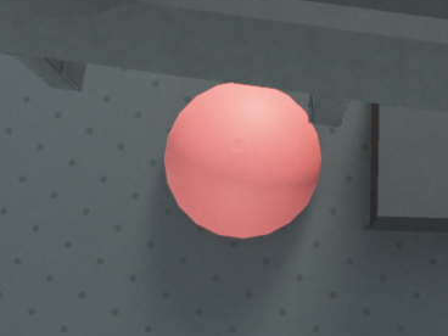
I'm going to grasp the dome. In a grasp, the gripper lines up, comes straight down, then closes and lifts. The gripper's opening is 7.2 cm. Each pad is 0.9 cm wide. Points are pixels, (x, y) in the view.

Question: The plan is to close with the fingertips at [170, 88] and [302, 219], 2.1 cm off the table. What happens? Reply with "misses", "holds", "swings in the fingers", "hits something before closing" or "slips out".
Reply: slips out
